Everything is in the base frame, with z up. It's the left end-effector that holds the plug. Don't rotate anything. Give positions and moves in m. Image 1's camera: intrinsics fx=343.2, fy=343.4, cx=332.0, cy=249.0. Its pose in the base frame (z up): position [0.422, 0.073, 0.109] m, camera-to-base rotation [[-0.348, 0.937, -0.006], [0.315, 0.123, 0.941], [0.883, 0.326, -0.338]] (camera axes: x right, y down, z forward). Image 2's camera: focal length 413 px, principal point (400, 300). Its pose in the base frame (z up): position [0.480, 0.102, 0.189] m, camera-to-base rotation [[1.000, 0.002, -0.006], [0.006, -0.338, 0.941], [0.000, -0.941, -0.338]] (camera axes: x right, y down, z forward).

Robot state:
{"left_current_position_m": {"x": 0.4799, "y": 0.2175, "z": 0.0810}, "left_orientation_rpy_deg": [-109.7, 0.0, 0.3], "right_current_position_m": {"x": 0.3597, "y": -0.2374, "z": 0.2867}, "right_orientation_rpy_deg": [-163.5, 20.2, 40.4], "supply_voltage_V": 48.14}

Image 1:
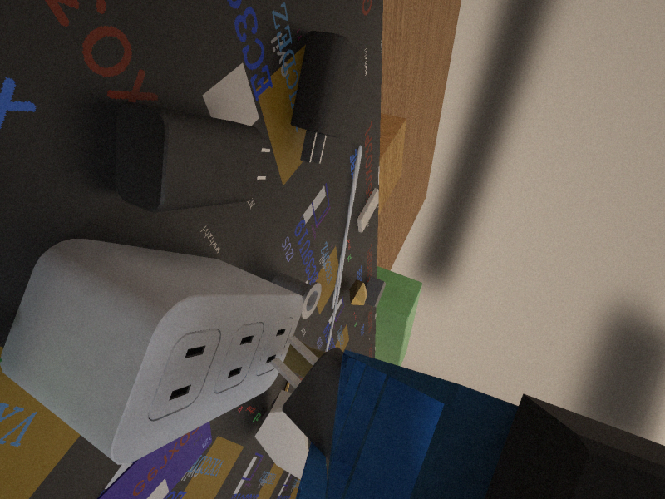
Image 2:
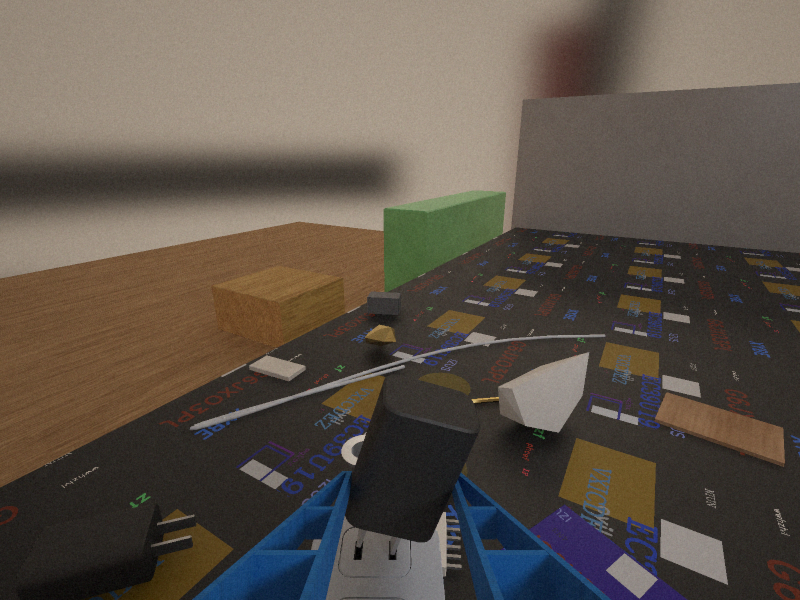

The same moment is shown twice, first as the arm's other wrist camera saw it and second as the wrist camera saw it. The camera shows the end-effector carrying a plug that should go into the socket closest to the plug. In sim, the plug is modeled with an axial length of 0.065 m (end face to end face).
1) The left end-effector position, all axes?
{"x": 0.4799, "y": 0.2175, "z": 0.0810}
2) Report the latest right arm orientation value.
[-163.5, 20.2, 40.4]
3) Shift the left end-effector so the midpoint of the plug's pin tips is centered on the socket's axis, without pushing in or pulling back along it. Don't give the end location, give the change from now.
{"x": 0.0000, "y": 0.0000, "z": 0.0000}
